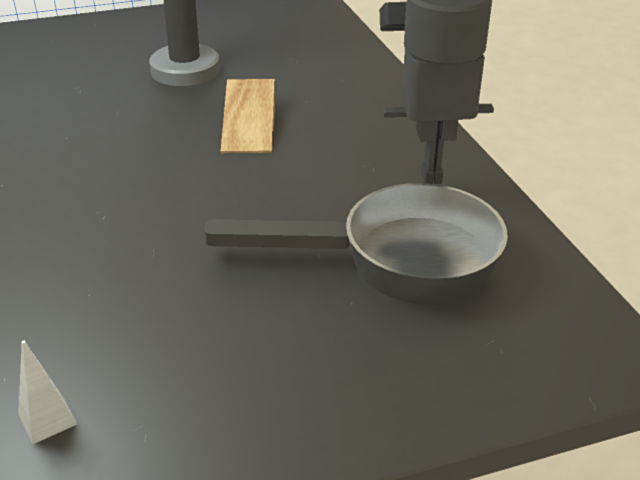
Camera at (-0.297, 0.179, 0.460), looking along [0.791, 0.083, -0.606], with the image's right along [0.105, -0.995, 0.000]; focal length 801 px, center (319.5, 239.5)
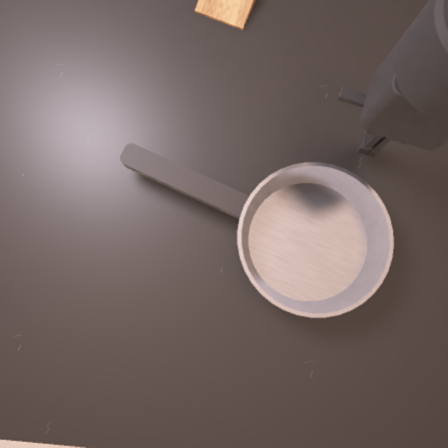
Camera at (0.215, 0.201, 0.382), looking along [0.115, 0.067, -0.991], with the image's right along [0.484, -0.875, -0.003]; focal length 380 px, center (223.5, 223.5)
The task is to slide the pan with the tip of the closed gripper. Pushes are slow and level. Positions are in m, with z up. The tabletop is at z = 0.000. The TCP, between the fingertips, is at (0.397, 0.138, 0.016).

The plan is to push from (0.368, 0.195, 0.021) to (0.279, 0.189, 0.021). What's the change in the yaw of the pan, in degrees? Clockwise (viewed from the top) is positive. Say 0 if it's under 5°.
-28
